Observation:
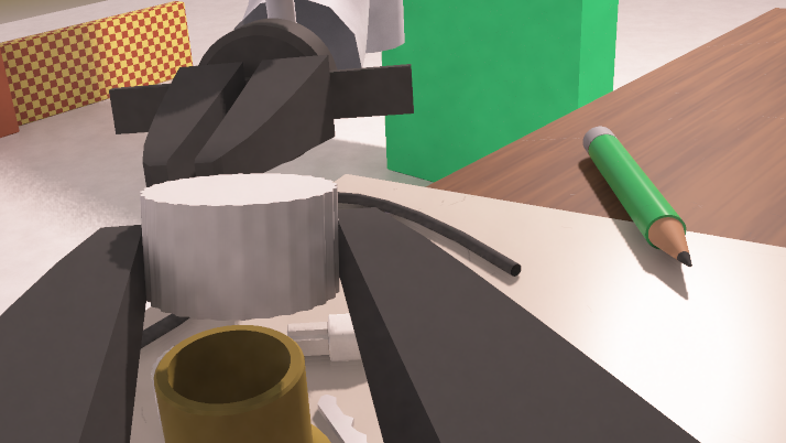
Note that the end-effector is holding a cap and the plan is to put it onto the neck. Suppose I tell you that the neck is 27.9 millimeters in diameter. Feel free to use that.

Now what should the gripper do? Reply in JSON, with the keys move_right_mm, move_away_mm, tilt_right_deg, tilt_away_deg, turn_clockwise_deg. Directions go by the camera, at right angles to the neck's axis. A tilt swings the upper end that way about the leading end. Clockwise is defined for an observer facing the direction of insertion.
{"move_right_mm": -4.4, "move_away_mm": -1.5, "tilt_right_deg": -5, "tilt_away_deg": -13, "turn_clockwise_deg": 0}
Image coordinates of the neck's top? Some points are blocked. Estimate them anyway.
(228, 364)
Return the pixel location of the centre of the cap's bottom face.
(243, 289)
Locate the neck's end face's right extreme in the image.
(300, 353)
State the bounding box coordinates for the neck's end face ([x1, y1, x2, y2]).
[156, 324, 300, 411]
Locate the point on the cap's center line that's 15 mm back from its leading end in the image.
(239, 207)
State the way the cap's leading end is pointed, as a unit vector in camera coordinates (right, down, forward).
[0.03, 0.99, 0.16]
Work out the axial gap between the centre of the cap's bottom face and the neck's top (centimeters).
1.42 cm
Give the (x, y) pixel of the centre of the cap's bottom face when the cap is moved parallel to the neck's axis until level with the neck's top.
(252, 356)
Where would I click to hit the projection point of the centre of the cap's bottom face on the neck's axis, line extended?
(219, 297)
